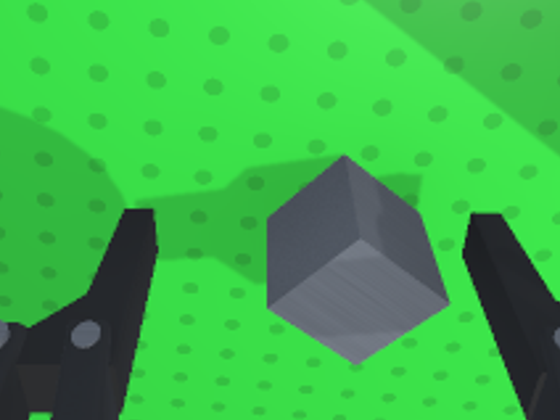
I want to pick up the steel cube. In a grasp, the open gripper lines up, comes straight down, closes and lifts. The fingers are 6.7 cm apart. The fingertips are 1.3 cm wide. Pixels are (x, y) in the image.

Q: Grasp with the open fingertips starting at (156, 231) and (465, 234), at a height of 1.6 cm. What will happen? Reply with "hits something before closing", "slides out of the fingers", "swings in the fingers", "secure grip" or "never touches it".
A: slides out of the fingers
